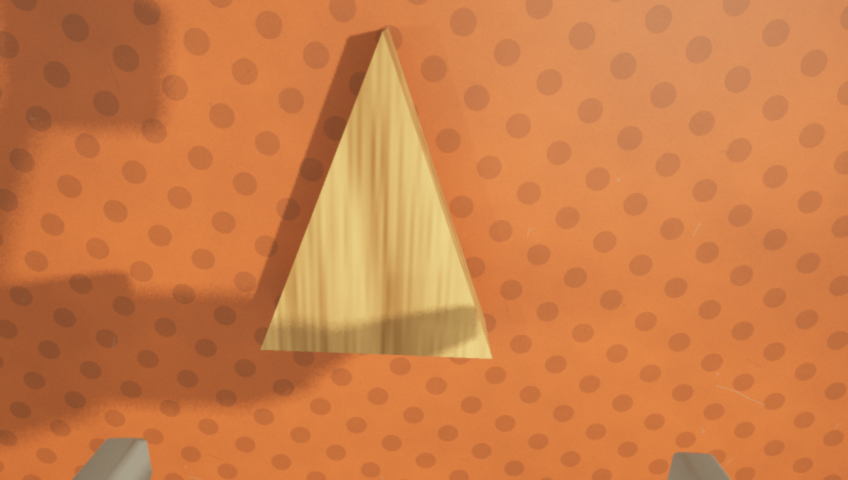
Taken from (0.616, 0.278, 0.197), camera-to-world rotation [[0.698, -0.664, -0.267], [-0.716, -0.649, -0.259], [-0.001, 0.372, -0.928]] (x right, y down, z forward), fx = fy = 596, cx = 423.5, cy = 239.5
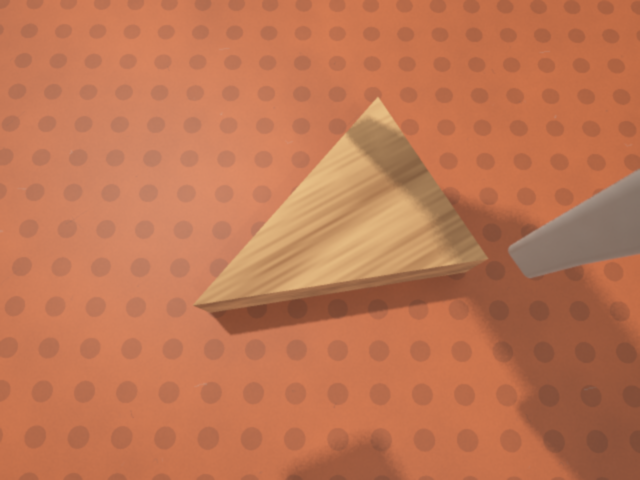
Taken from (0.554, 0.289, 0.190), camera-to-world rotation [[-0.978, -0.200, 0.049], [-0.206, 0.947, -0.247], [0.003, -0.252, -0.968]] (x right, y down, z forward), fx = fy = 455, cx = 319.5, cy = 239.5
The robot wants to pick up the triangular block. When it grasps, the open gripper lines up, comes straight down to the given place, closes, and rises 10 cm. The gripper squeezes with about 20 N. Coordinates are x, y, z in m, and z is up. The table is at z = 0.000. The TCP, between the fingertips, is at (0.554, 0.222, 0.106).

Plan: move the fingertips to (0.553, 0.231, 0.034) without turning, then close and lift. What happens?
The fingers miss it, and close on air.

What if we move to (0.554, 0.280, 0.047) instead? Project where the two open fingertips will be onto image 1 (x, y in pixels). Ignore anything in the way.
(56, 172) and (447, 184)

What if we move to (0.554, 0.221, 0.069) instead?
(212, 354) and (614, 365)
